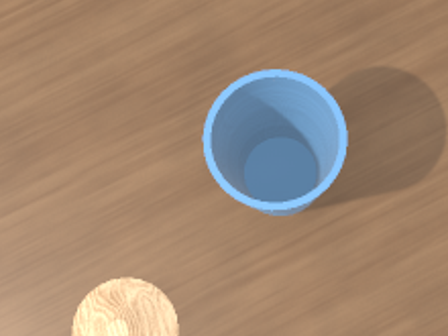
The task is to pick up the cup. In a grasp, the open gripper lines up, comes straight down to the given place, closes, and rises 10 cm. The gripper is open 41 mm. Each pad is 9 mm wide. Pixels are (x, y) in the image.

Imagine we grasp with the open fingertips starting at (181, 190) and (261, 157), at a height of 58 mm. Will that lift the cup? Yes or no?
Yes
